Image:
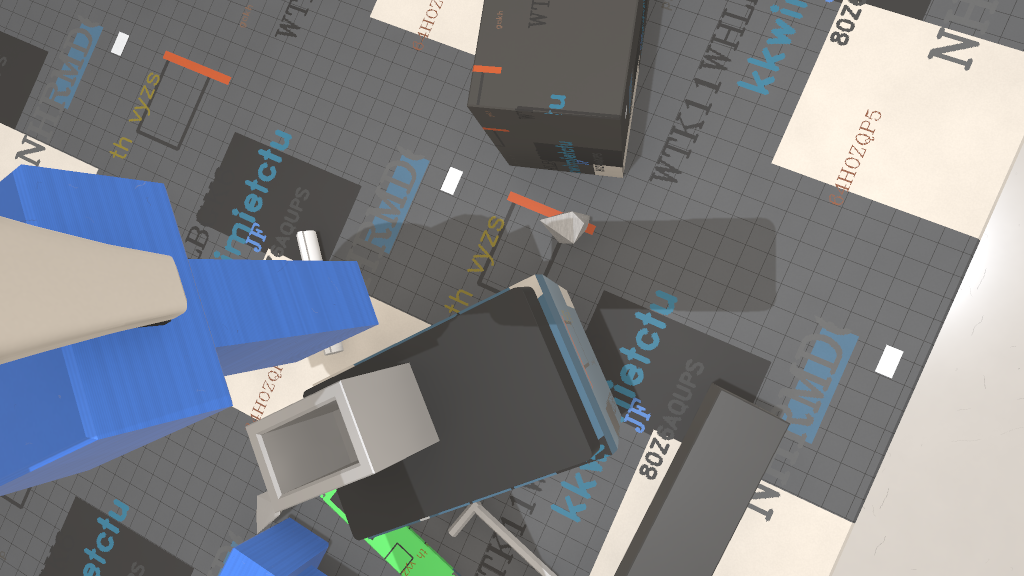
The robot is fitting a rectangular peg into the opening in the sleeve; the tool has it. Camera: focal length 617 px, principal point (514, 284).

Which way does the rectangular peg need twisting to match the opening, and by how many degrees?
Counterclockwise, 2°
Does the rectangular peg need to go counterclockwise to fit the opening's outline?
Yes
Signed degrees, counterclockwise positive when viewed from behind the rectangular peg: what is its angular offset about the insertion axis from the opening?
-2
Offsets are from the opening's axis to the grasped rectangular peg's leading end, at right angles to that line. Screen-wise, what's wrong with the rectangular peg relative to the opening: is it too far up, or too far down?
It's too far up on the screen.
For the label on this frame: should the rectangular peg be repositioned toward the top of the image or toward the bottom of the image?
Bottom
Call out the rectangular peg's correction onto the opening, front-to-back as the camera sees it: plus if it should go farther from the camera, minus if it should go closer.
+21.9 mm
